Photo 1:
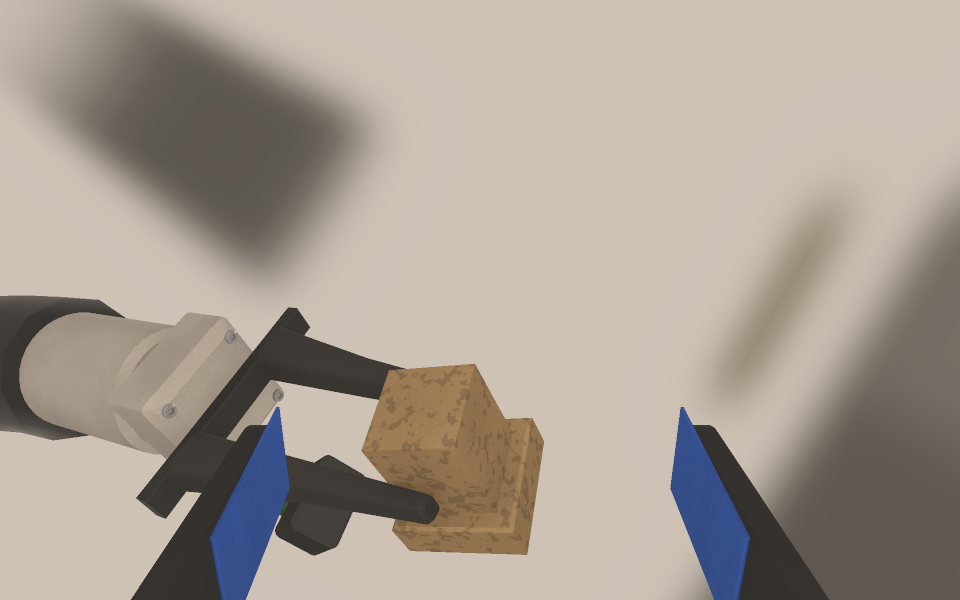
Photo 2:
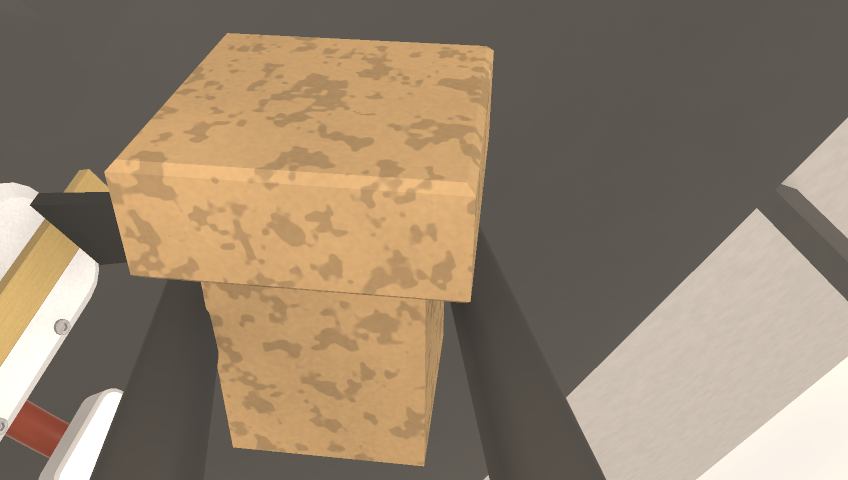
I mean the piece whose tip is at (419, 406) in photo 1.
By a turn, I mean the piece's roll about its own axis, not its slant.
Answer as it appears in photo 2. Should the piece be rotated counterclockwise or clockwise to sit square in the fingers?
counterclockwise

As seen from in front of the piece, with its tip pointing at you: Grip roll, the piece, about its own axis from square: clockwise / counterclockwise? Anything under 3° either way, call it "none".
counterclockwise

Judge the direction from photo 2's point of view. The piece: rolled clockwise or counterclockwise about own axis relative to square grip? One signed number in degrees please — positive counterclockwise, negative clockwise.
-14

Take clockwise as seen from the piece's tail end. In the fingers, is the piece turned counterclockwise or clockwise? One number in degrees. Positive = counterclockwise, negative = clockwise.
-14
